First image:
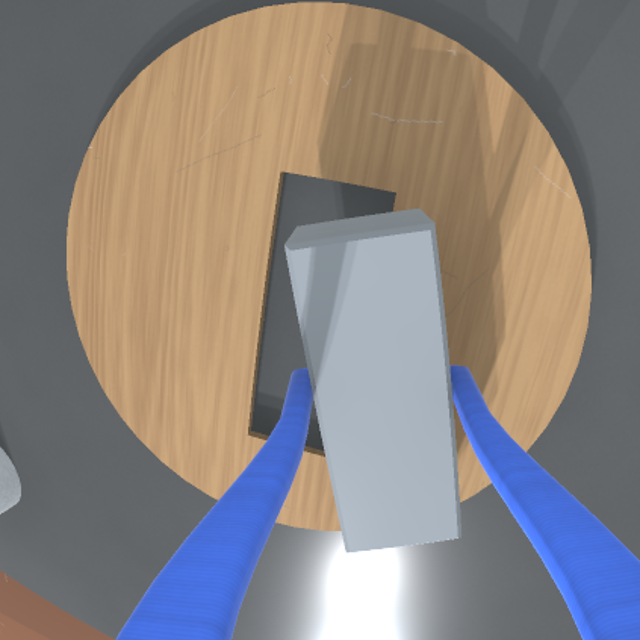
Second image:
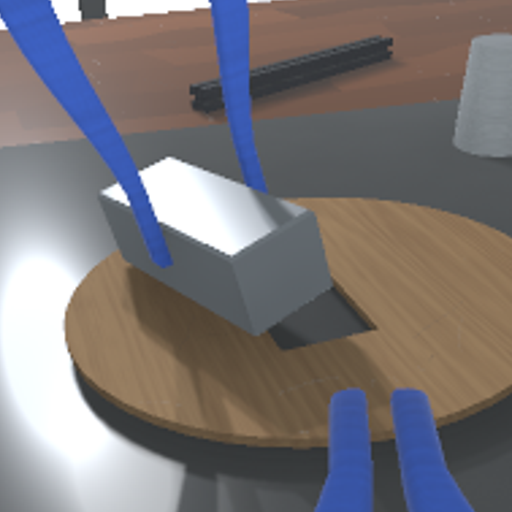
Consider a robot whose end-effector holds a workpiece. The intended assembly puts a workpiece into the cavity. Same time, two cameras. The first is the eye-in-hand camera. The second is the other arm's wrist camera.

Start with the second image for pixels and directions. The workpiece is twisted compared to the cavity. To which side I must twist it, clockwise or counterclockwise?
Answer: Clockwise
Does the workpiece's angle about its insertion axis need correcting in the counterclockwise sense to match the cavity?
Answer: No.
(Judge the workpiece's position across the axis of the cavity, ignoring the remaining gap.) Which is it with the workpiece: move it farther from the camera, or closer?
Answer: Move it farther from the camera, 1 mm.
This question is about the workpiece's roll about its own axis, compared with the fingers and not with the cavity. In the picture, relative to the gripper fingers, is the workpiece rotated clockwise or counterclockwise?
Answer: It's rotated counterclockwise.
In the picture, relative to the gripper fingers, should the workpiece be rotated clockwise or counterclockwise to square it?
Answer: It should be rotated clockwise.
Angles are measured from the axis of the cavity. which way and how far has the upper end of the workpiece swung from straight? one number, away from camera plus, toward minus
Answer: -4°
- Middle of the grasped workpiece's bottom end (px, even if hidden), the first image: (380, 366)
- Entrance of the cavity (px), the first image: (313, 326)
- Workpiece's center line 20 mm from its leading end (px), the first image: (385, 414)
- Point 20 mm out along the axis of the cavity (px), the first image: (281, 362)
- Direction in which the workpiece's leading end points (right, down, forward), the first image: [0.01, -0.33, 0.94]
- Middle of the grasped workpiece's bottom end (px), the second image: (221, 274)
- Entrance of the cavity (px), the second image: (286, 282)
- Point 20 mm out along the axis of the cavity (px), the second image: (281, 205)
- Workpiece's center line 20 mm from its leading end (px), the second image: (196, 200)
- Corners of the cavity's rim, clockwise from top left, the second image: (209, 244), (289, 230), (379, 329), (281, 351)
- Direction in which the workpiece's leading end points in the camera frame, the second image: [0.21, 0.79, 0.58]
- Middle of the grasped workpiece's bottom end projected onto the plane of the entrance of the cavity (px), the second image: (222, 289)
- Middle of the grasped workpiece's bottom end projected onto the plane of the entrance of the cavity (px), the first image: (383, 358)
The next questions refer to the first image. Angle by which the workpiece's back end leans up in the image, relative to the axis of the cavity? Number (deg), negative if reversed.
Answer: -1
